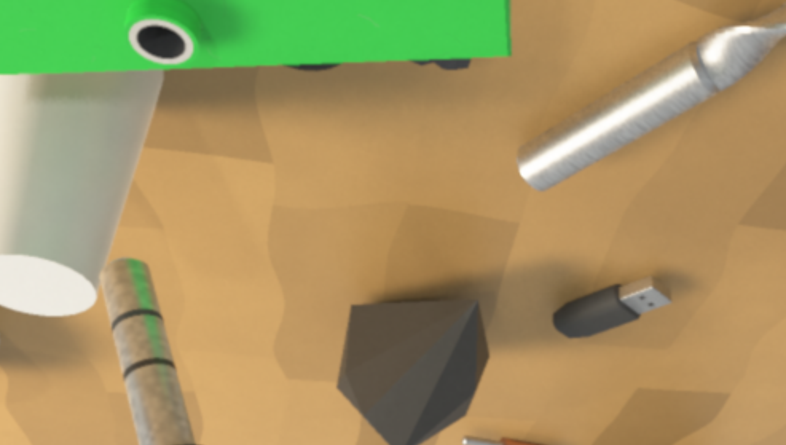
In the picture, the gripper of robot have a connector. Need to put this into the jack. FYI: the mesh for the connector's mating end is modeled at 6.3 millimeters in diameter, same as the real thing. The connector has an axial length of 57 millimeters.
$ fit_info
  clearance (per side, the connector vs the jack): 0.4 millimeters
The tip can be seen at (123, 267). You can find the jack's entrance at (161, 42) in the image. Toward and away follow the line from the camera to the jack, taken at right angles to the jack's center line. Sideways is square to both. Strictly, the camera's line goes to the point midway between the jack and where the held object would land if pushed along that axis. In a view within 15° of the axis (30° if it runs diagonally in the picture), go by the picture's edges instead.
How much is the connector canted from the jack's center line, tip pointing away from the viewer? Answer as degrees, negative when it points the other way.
9
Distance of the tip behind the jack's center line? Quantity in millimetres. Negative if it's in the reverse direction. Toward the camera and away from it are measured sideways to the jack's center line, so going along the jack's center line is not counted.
-0.1
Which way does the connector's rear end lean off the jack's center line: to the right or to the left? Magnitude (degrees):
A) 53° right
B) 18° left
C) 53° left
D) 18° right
D
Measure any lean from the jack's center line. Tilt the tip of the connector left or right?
Right
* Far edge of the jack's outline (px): (158, 57)
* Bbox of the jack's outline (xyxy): [136, 24, 185, 58]
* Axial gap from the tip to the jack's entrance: 39.3 mm
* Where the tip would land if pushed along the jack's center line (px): (162, 42)
